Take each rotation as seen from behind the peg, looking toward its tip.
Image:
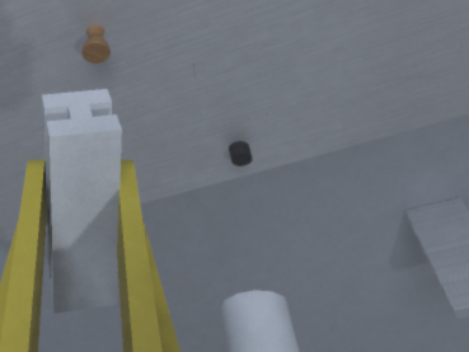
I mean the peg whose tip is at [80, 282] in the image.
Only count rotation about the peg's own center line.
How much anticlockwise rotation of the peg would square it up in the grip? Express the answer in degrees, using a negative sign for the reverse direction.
-9
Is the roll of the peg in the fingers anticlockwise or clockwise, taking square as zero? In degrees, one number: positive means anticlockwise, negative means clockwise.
9
